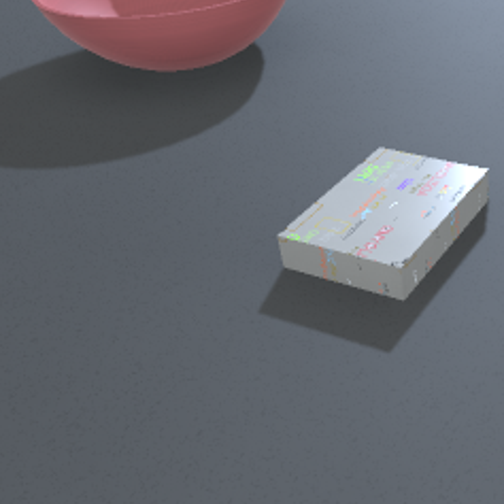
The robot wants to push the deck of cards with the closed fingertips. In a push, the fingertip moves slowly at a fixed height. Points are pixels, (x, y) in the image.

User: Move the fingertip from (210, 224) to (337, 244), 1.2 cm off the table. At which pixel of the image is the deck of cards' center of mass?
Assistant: (390, 216)

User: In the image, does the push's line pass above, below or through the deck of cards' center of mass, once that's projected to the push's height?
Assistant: Below it

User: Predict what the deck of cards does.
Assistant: It slides, and turns counterclockwise by about 25° (seen from above).
